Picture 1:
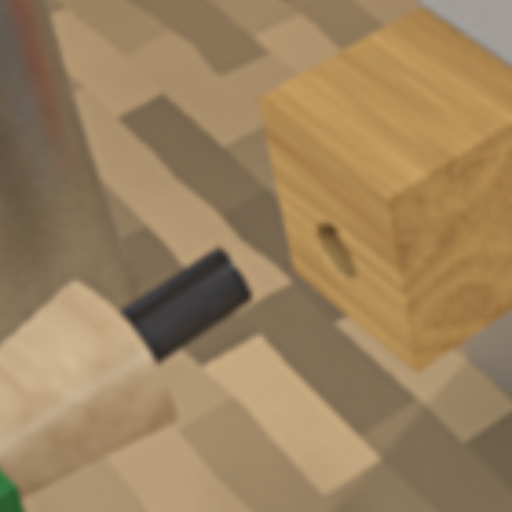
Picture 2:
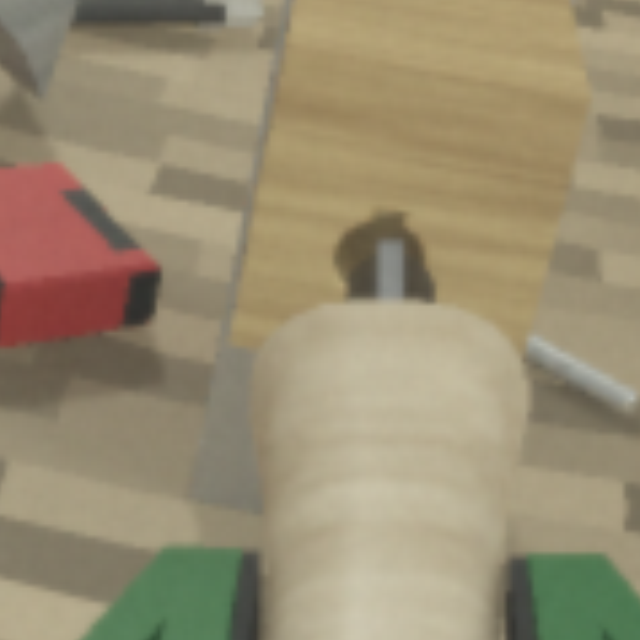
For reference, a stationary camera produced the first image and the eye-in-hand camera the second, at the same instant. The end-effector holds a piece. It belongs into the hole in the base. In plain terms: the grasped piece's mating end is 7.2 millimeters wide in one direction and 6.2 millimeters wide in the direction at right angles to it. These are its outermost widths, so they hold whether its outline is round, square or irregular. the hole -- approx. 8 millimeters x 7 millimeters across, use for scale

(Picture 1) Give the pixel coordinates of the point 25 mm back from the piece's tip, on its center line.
(35, 411)
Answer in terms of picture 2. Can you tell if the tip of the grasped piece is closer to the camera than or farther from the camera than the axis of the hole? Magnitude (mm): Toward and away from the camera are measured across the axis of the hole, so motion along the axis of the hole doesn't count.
closer, 5.0 mm
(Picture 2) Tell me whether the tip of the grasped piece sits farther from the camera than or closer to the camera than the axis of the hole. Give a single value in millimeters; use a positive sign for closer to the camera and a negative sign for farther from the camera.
5.0
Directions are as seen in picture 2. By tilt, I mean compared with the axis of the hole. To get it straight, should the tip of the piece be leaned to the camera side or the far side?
Lean it 3° to the far side.
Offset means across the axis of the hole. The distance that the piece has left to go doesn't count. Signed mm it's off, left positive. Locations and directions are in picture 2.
-0.9 mm
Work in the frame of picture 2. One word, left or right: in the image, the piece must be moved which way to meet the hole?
left
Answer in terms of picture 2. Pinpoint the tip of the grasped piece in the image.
(390, 287)
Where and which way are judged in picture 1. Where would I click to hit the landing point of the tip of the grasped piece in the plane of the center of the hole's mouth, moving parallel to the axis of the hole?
(329, 220)
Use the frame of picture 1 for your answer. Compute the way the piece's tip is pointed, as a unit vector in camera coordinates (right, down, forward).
[0.71, -0.52, 0.48]
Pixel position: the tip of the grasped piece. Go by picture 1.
(235, 277)
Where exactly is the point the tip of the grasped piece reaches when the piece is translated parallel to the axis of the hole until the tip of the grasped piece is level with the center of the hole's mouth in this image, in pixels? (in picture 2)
(392, 205)
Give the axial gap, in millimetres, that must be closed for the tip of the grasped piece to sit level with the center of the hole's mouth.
12.5 mm
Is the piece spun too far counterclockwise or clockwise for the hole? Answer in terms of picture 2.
Counterclockwise
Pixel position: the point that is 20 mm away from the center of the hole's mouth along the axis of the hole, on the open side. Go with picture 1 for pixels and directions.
(185, 346)
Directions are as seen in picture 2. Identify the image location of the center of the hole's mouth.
(379, 262)
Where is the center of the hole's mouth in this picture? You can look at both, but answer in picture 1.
(335, 253)
